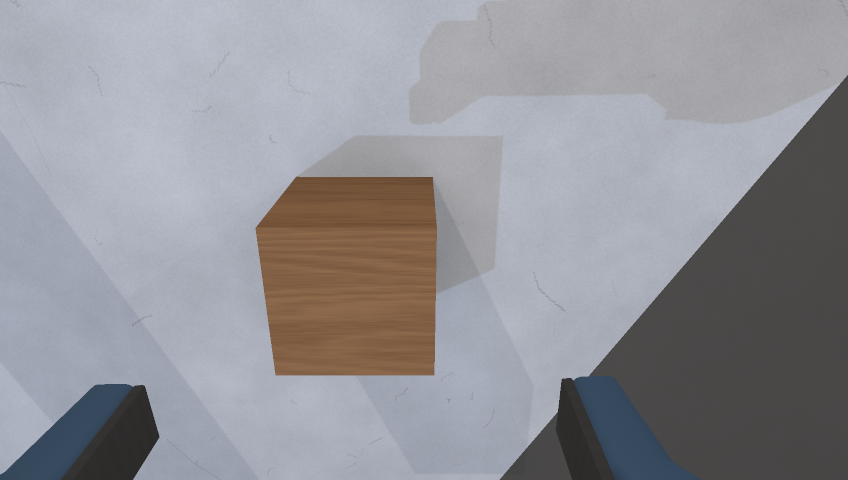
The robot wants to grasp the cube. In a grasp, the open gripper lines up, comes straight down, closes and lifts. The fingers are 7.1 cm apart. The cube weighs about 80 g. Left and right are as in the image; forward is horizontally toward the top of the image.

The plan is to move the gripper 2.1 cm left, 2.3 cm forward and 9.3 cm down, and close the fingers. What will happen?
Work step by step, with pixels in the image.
Open fingertips: (210, 155) and (428, 151)
Their height above the table: 2.1 cm
Way in: clear.
Between the pads: nothing. They close 0.8 cm to the side of it.
Answer: The fingers miss it, and close on air.

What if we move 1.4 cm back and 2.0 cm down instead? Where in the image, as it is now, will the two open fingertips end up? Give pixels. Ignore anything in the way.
(210, 395) and (529, 390)

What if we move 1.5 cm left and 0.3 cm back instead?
(69, 423) and (469, 417)

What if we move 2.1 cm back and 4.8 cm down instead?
(252, 349) and (507, 345)

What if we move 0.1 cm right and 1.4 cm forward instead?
(141, 340) and (571, 333)
